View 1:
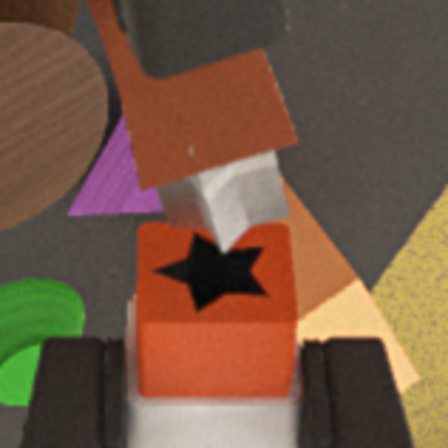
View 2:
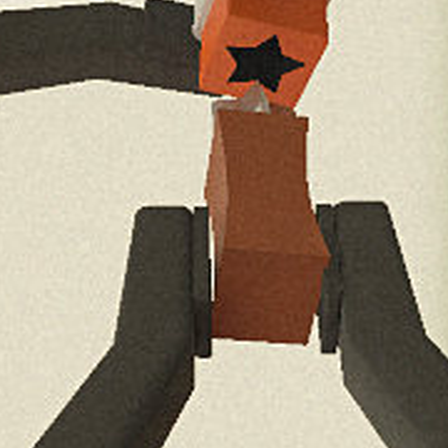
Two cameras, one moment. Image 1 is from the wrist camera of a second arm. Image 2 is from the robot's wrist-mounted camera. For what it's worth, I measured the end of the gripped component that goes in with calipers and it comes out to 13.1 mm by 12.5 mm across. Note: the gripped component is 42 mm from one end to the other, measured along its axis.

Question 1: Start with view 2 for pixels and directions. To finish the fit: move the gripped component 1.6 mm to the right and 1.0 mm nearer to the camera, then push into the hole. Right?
No. Tilt the gripped component's back end 3° to the left and 15° further from the camera, pivoting on its tip. Twist it 8° clockwise, as seen from its back end. Then make that move, and guide it straight in.
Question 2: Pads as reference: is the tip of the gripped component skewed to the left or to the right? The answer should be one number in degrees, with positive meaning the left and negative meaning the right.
1
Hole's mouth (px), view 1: (215, 271)
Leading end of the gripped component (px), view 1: (232, 209)
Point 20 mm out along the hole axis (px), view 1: (221, 122)
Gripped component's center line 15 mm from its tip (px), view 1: (197, 95)
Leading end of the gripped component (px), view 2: (251, 115)
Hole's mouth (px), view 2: (262, 64)
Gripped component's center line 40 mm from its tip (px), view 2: (266, 289)
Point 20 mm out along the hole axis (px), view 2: (261, 162)
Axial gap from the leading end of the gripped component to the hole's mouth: 9.8 mm
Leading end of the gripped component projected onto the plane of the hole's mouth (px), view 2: (252, 69)
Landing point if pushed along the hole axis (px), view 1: (228, 278)
